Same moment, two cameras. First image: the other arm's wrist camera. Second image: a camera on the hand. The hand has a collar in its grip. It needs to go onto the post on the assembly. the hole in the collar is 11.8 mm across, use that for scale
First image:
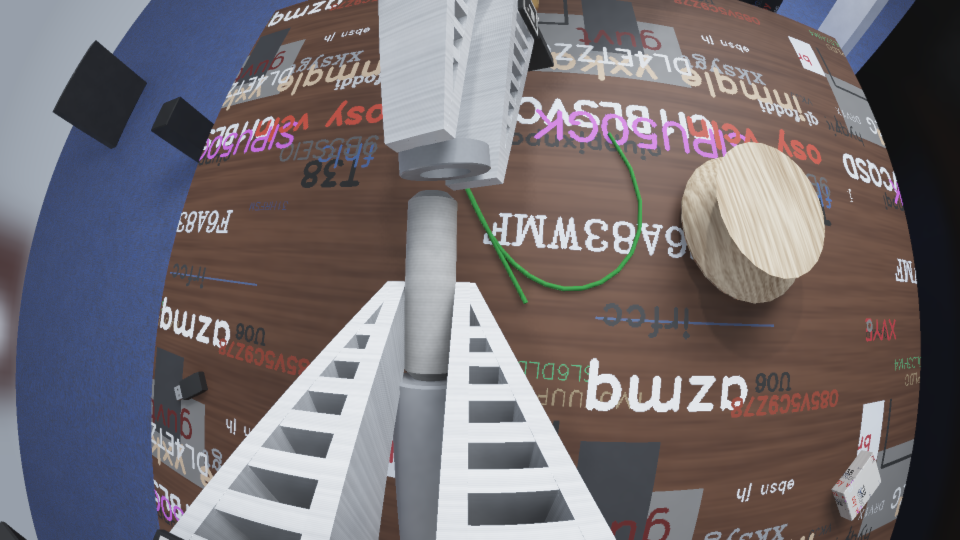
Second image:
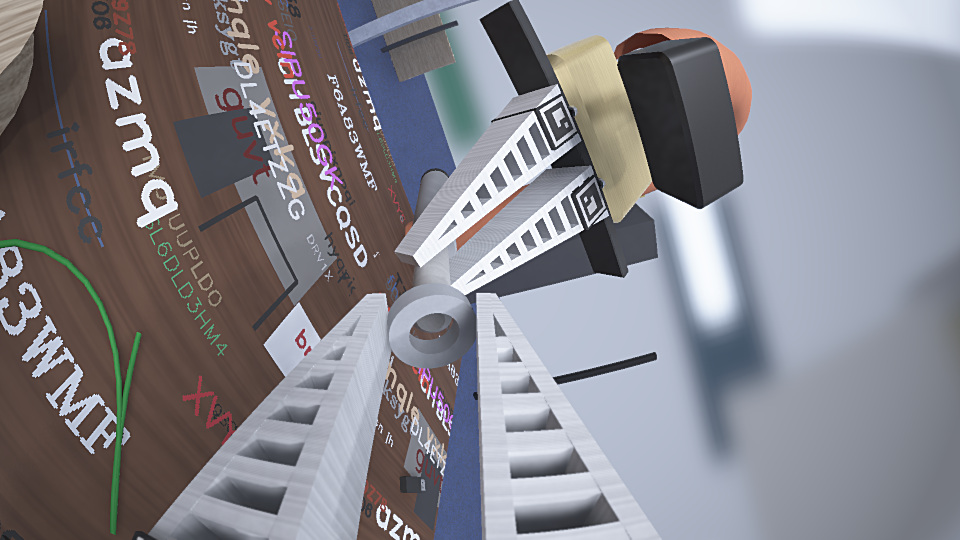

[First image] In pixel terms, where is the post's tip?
[433, 194]
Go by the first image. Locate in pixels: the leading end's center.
[445, 173]
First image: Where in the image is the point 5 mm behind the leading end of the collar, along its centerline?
[443, 152]
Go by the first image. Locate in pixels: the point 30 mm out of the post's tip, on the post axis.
[439, 85]
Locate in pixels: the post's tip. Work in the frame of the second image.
[430, 320]
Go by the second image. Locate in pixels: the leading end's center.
[430, 320]
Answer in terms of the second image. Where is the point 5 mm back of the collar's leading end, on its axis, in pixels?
[434, 333]
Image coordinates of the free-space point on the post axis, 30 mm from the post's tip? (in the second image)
[430, 410]
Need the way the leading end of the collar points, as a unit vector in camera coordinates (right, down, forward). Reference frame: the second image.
[-0.30, -0.45, 0.84]
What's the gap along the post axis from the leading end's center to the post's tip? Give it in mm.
4.7 mm
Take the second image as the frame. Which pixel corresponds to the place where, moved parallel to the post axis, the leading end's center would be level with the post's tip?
[430, 309]
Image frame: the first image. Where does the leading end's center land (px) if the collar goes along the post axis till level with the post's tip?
[444, 192]
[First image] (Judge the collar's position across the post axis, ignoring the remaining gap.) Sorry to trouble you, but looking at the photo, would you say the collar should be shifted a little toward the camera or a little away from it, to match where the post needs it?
away
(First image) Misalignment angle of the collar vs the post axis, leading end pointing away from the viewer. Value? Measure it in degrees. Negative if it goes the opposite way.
+10
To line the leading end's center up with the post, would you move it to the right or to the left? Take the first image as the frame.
Left
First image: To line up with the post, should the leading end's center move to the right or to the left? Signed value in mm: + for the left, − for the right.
+2.6
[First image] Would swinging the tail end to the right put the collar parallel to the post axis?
Yes
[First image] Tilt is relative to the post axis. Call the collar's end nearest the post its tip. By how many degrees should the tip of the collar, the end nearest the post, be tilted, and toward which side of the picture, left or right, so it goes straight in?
6° to the left
